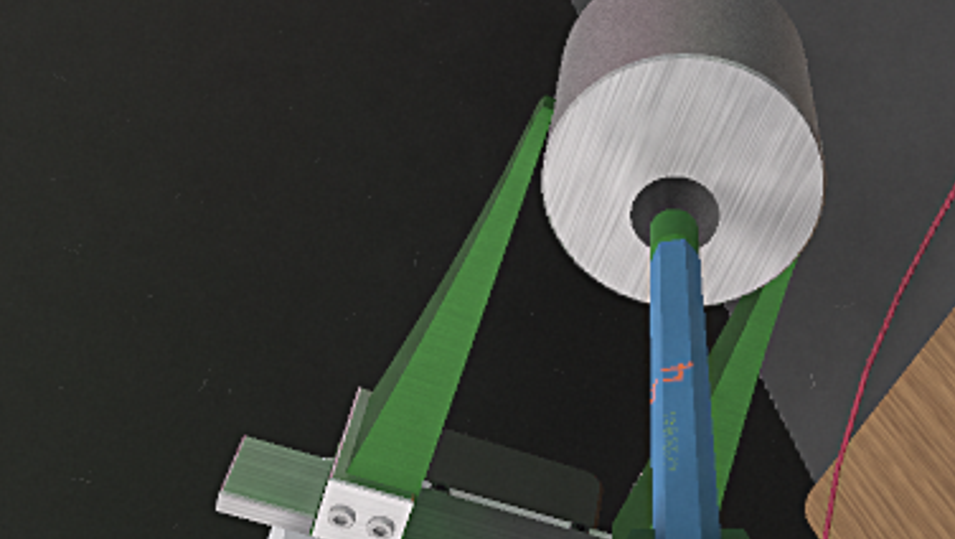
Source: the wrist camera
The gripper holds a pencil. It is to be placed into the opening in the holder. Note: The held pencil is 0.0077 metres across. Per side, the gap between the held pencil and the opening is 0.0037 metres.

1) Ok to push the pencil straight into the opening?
No. Shift the pencil 0.5 cm to the far side. Then guide it straight in.
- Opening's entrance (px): (675, 216)
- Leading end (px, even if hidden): (673, 227)
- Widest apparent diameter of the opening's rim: 90 px
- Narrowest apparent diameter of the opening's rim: 78 px
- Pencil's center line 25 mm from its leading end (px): (677, 314)
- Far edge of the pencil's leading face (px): (673, 243)
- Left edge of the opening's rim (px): (630, 216)
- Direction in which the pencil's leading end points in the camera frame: [-0.03, -0.62, 0.78]
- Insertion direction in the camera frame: [0.00, -0.65, 0.76]
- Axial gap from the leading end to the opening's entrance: 1.2 cm
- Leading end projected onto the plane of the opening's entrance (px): (674, 191)
